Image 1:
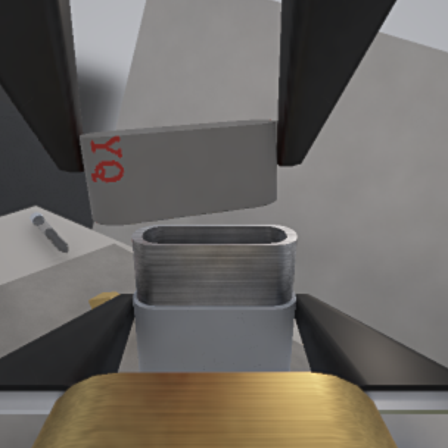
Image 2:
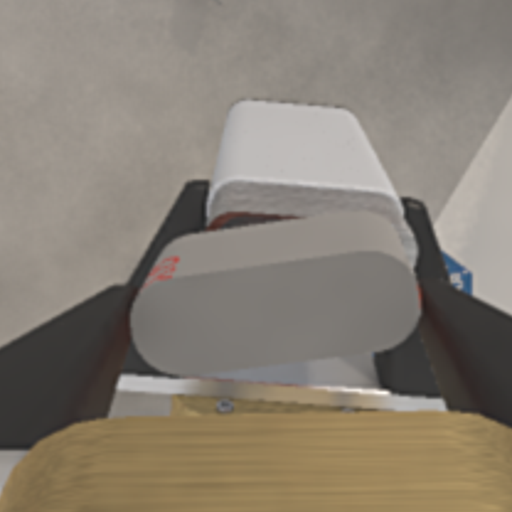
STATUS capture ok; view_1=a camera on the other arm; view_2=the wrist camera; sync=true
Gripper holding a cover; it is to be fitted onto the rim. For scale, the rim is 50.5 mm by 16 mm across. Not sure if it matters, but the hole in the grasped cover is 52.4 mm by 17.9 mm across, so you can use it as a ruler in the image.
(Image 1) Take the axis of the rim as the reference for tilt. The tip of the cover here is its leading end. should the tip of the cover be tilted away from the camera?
yes

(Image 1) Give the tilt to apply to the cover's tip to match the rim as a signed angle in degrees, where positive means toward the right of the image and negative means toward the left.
-3°

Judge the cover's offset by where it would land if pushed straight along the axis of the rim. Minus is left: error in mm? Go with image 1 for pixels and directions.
-7.9 mm
